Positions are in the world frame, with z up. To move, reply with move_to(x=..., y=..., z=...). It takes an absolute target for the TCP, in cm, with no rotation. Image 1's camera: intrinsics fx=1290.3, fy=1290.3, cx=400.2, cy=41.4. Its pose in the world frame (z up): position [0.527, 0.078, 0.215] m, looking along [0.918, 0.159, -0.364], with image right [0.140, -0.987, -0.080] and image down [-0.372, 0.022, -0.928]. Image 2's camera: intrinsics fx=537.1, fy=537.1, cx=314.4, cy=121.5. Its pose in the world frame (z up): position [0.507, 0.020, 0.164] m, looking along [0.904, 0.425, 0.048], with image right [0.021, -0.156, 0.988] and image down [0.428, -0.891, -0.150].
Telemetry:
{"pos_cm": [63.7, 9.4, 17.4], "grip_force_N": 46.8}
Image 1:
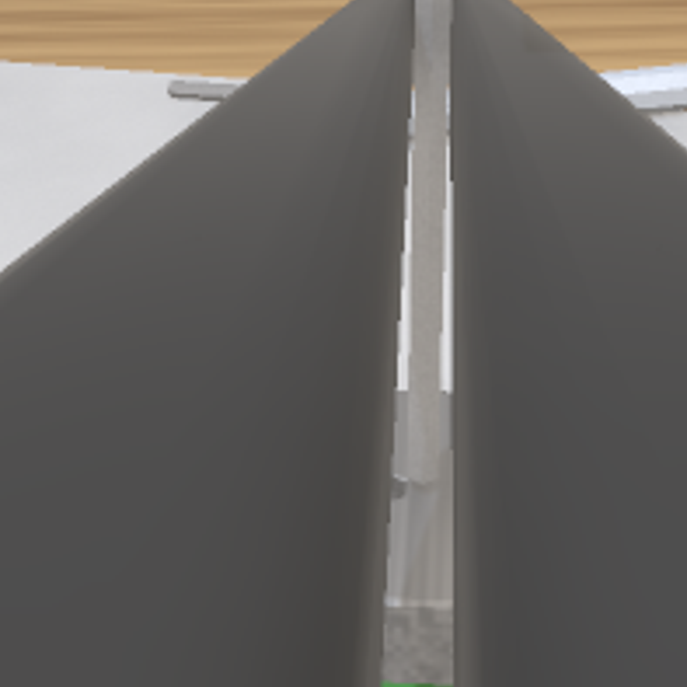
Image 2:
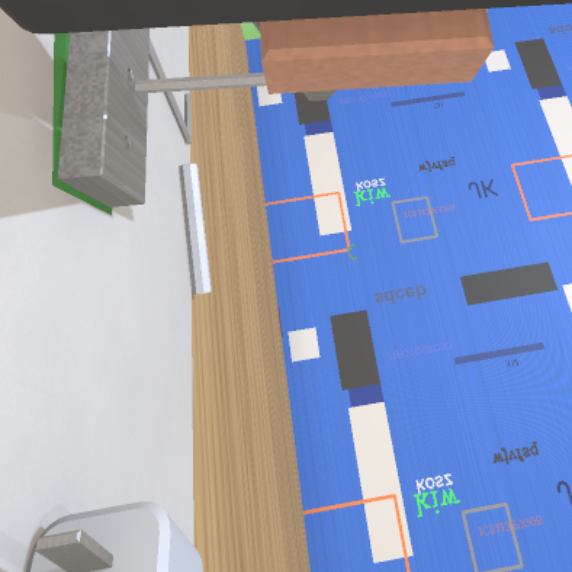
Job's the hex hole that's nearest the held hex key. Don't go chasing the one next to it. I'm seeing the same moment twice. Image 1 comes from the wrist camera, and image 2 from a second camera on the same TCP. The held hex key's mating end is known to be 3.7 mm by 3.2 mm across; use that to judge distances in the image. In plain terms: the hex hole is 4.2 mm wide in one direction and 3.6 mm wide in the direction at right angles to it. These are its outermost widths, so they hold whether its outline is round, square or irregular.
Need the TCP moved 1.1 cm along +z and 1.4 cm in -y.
move_to(x=63.7, y=8.0, z=18.5)
